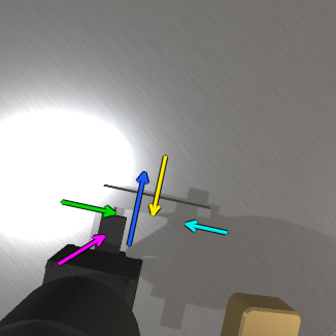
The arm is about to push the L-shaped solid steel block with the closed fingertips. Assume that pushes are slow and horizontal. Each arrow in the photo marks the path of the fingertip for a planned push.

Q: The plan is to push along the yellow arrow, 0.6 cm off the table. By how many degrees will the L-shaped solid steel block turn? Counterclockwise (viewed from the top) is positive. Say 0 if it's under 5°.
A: -18
